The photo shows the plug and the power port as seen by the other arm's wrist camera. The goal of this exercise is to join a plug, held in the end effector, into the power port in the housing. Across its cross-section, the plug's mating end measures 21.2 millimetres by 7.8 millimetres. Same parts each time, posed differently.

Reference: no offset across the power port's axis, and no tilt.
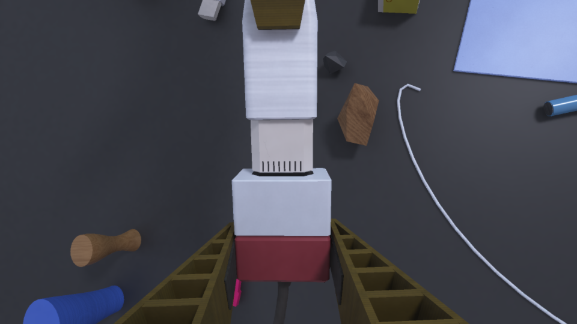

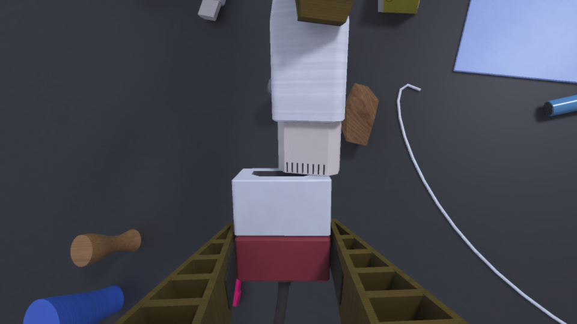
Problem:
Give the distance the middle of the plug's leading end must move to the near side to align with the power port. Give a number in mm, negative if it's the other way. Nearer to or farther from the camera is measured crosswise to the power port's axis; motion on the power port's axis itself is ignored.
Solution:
0
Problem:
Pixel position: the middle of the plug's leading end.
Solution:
[307, 171]
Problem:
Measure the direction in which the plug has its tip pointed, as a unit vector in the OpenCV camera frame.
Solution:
[0.01, 0.96, 0.27]

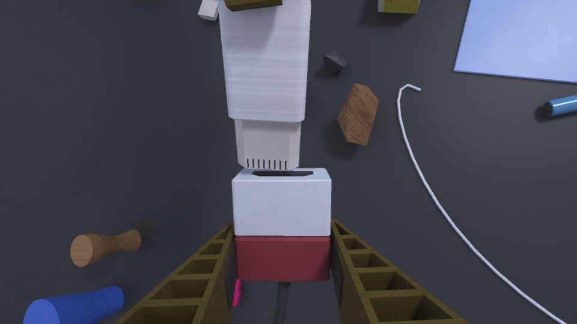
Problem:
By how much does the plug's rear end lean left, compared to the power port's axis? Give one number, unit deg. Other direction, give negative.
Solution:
-1
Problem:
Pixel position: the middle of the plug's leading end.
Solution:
[268, 164]
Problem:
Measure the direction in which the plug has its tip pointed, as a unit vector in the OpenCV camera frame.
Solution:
[-0.02, 0.86, 0.51]

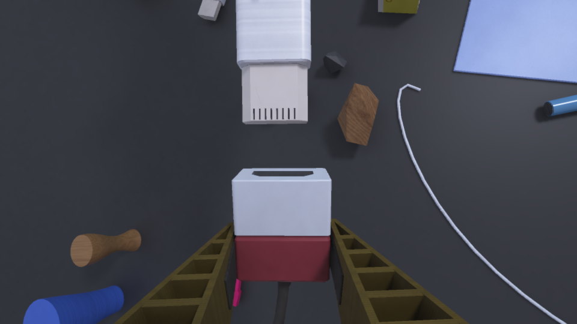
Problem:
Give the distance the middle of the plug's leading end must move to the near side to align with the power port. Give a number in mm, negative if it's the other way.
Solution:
-4
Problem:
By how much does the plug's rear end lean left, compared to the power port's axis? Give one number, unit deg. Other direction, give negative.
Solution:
0
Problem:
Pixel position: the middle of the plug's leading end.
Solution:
[275, 122]
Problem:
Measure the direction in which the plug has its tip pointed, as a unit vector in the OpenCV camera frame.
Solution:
[0.01, 1.00, 0.03]

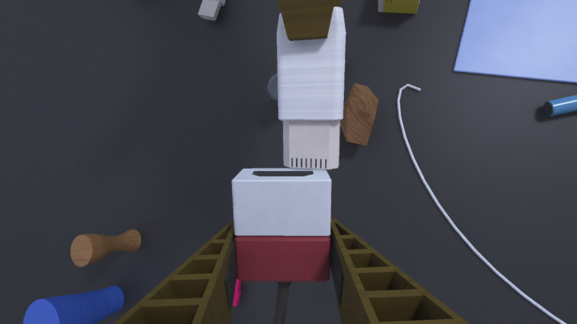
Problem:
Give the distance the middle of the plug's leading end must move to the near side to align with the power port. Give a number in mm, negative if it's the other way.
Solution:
10
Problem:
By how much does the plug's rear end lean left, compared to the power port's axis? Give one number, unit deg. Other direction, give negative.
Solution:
0
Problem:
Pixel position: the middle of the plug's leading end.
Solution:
[310, 166]
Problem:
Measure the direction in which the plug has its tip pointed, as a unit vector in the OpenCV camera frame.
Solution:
[0.01, 0.98, 0.21]
